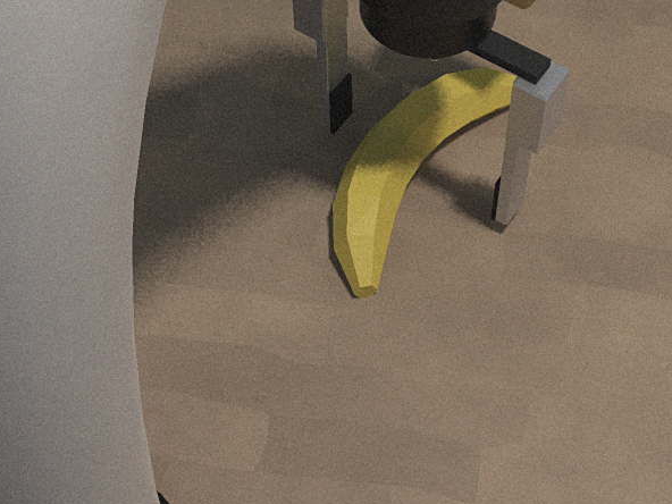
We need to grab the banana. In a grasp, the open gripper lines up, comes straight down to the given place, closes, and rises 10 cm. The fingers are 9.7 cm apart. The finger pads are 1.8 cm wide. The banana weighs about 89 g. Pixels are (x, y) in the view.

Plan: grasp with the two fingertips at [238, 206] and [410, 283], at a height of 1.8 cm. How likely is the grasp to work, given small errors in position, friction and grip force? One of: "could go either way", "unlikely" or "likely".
unlikely
